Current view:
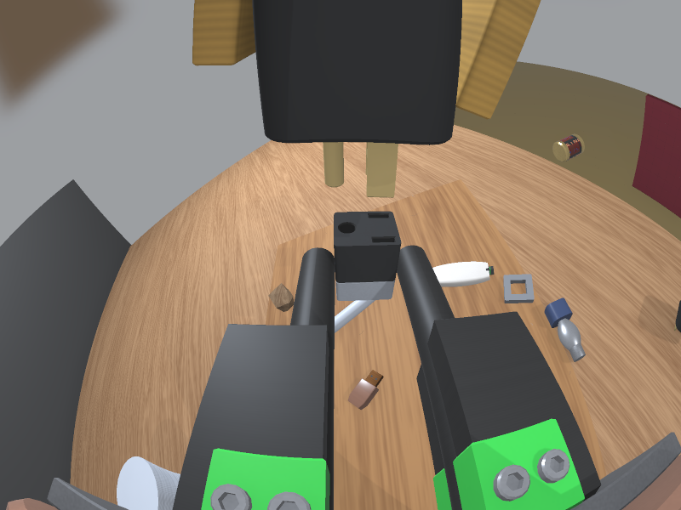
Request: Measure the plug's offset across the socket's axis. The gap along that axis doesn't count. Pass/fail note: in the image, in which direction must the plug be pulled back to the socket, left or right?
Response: Right
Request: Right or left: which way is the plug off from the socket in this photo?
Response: It's off to the left.
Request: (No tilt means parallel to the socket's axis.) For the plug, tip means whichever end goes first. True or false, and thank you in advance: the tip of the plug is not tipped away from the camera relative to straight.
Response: True
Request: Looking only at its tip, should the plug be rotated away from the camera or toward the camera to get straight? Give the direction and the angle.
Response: Away from the camera, 3°
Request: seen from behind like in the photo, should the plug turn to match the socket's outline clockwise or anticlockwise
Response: anticlockwise
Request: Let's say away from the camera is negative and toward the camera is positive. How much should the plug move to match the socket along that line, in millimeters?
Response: -9.5 mm
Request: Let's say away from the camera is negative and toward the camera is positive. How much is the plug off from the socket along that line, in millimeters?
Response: +9.5 mm
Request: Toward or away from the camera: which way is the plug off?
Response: Toward the camera
